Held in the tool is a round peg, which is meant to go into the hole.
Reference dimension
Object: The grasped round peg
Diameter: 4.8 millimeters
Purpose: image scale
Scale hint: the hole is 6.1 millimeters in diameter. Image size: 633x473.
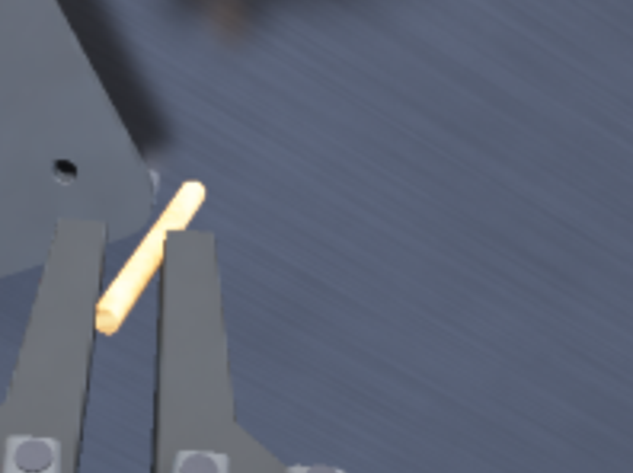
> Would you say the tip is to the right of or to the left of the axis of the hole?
Right

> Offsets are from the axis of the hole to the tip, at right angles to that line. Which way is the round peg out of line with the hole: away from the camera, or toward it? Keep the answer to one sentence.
It is out of line toward the camera.

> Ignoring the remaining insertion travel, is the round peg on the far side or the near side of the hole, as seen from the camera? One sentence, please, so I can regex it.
It is on the near side.

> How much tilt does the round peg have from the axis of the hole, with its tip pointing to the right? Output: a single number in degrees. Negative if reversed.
+11

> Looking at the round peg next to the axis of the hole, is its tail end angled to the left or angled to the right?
Left
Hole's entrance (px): (64, 171)
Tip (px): (193, 192)
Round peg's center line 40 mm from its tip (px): (113, 308)
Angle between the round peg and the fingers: 20°
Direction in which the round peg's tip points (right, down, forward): [0.36, -0.46, 0.82]
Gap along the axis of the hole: 23.8 mm
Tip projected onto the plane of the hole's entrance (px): (207, 136)
